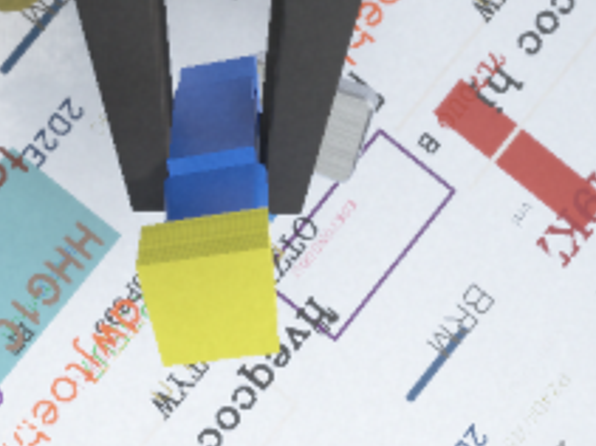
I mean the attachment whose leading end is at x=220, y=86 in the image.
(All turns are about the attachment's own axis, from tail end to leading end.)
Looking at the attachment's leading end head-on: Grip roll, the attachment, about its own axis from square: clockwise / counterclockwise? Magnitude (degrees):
Clockwise, 10°
